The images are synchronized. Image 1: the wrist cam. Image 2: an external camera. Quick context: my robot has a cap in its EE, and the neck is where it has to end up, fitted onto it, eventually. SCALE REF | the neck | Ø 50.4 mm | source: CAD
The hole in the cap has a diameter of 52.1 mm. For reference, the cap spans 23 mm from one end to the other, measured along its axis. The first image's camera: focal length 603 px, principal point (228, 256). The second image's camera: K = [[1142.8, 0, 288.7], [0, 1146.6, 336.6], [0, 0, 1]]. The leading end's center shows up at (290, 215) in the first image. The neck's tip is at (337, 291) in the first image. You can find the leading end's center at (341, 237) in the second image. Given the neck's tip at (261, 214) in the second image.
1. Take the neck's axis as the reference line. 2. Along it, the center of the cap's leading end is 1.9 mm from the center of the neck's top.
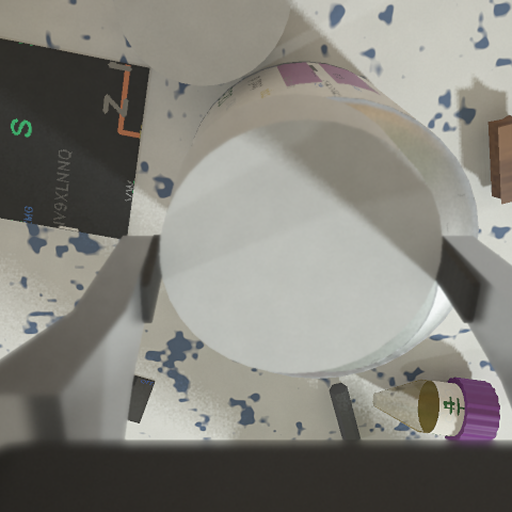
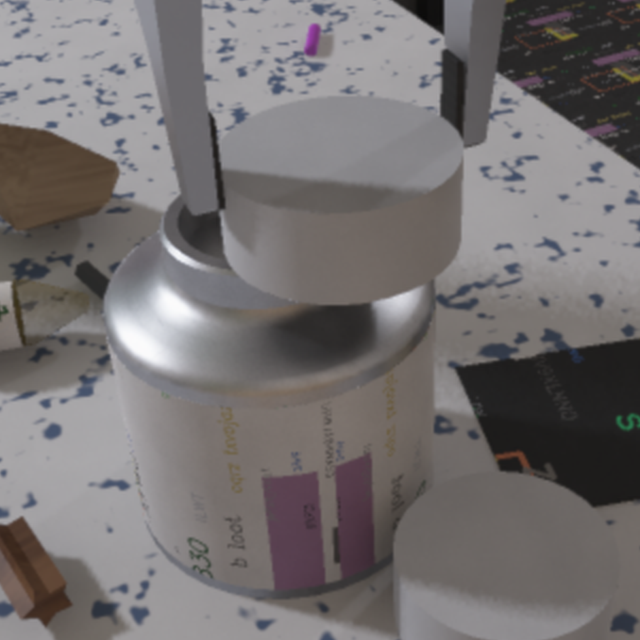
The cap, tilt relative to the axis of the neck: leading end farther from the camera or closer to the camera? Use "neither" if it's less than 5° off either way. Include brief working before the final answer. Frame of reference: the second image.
Leading end at (341, 237)
20 mm back along its center line: (338, 160)
If it were straight, that would be at (338, 161)
The difference has a component of 0.8 px farther from the camera
At about 2.23 px/mm, that's 0.8 / 2.23 = 0.4 mm
Its tail end leans asin(0.4 / 20) = 1° that way, so its leading end points closer to the camera
Answer: neither
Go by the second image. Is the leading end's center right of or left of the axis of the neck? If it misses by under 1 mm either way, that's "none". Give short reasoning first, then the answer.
Leading end at (341, 237), neck at (261, 214)
Gap along the axis ≈ 1.9 mm
Pushed straight on, it lands at (342, 244)
Its miss has a component of 78.6 px right
Scale that way ≈ 4.16 px/mm
Offset = 78.6 / 4.16 = 18.9 mm
Answer: Right
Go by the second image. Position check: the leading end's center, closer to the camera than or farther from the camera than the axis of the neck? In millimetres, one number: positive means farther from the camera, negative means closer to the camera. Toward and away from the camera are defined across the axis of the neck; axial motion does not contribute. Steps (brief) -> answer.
The second image: leading end at (341, 237), neck at (261, 214)
The first image: leading end at (290, 215), neck at (337, 291)
Let g be the gap along the axis, d the offset away from the second image's camera, and s the offset to the right in the second image
s ≈ 18.9 mm
In the second image it looks -7.1 mm out along the axis: 0.85 g + 0.52 d - 0.02 s = -7.1
In the first image it looks -4.6 mm across the axis (right is positive): -0.63 d - 0.78 s = -4.6
Solving: g = 1.9 mm, d = -16.1 mm
Answer: -16.1
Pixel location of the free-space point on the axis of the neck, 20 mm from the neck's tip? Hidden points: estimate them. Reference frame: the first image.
(352, 335)
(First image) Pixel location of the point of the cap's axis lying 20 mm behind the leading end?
(298, 253)
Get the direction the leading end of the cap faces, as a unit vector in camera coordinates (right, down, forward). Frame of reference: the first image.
[0.01, -0.44, 0.90]
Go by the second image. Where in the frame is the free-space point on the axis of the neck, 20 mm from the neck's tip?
(254, 141)
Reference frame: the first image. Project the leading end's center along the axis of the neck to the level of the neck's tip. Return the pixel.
(289, 212)
